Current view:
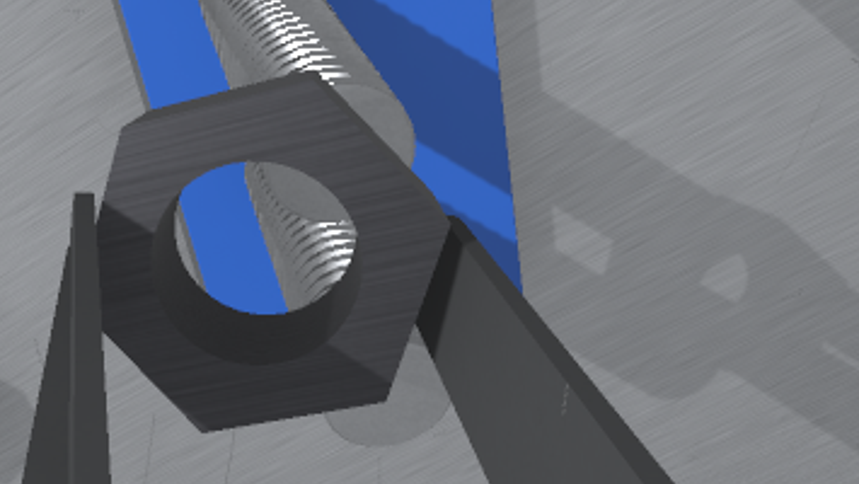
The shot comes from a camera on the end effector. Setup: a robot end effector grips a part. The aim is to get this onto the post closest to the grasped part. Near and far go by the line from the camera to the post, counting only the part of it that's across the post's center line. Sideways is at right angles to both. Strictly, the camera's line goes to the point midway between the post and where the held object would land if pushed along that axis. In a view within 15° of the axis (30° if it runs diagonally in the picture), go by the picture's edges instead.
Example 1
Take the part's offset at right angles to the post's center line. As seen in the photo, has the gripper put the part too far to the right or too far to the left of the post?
It has put it too far to the left.
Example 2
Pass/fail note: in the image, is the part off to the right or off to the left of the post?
Off to the left
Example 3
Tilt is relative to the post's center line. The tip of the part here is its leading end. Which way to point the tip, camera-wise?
Toward the camera.
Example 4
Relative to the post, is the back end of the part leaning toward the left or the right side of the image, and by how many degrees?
Toward the left side, 5 degrees
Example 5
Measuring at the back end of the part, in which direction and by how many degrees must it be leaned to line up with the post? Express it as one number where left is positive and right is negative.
-5°
